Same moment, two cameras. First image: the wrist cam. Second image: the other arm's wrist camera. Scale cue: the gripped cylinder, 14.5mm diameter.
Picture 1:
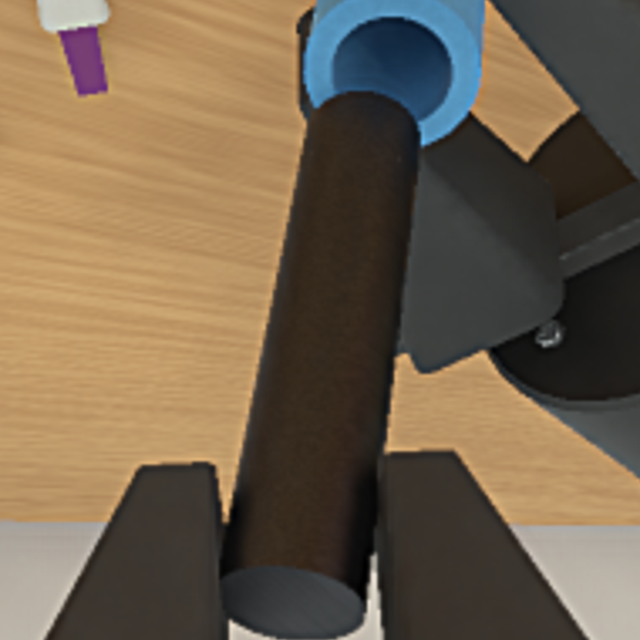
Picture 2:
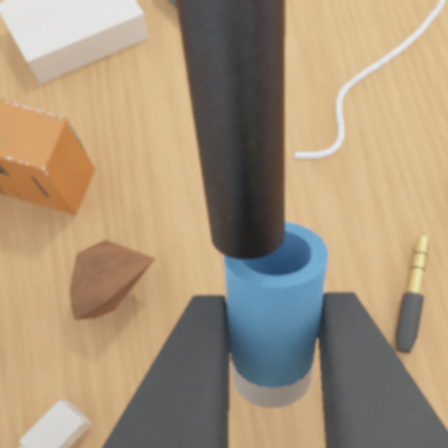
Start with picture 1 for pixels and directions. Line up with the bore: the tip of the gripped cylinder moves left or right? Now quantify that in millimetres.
2.3 mm right
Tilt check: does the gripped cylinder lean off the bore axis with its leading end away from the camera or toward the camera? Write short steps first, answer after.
If it were straight, the gripped cylinder would be seen about 36° from end-on
It's seen about 39° from end-on
Its tail end leans 39 - 36 = 3° away from the camera, so its leading end points toward the camera
=> toward
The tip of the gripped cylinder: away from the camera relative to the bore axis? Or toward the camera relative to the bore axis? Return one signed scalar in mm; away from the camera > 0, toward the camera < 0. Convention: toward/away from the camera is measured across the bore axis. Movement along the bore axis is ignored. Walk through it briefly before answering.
Picture 1: leading end at (363,141), bore at (391,74)
Picture 2: leading end at (247,235), bore at (275,251)
Let g be the gap along the axis, d the offset away from picture 1's camera, and s the offset to the right in picture 1
s ≈ -2.3 mm
In picture 1 it looks 7.9 mm out along the axis: 0.55 g + 0.84 d + 0.01 s = 7.9
In picture 2 it looks 3.0 mm out along the axis: 0.78 g - 0.46 d - 0.42 s = 3.0
Solving: g = 5.9 mm, d = 5.6 mm
=> 5.6
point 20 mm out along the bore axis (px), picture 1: (377,178)
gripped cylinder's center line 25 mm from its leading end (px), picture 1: (339,288)
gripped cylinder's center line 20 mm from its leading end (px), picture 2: (240,135)
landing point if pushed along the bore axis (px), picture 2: (248,259)
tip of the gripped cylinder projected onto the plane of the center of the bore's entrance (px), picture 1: (367,111)
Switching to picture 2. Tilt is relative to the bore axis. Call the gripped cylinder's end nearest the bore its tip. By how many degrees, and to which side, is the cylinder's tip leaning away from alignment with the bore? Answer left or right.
2 degrees, right
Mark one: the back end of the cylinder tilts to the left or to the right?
left
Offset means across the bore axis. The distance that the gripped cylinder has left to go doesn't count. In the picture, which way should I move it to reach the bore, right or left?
right
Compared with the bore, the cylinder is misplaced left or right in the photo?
Left
